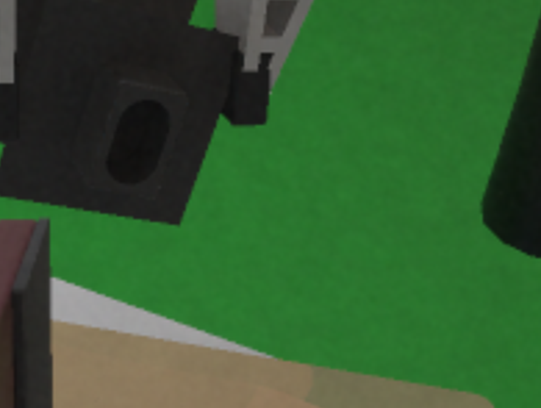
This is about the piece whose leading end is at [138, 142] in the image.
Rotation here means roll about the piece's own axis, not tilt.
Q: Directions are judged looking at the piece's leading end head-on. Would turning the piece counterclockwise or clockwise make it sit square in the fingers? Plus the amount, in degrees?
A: counterclockwise, 16 degrees
